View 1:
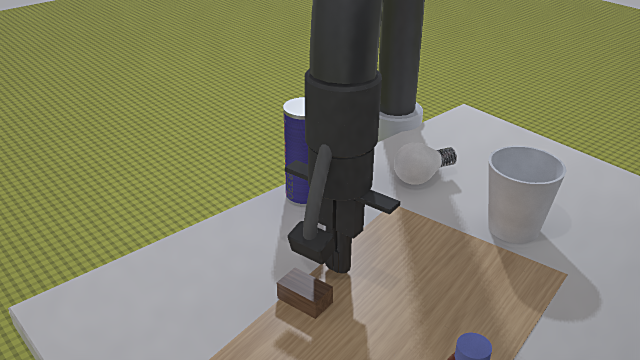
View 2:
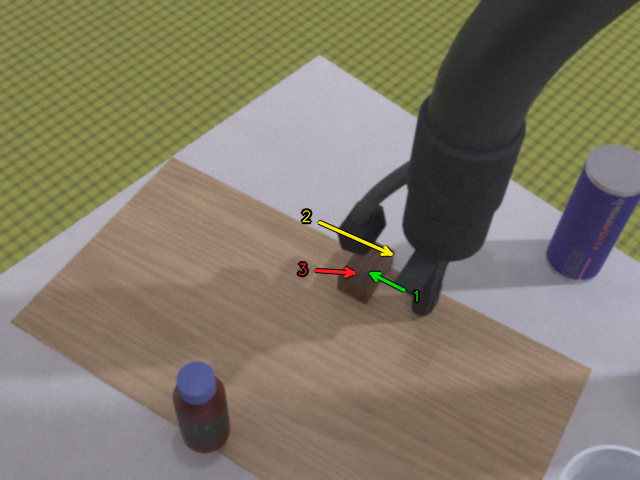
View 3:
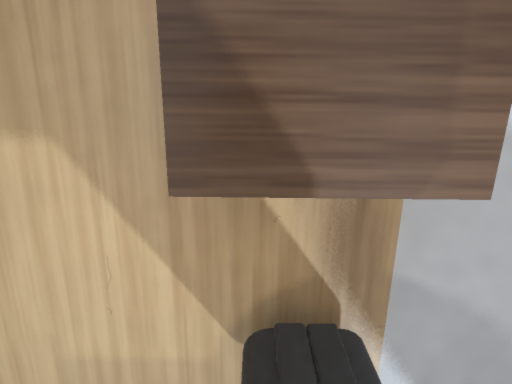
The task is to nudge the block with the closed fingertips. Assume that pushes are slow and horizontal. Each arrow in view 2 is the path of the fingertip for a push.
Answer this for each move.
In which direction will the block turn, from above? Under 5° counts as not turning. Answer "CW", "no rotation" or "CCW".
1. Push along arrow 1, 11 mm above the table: no rotation
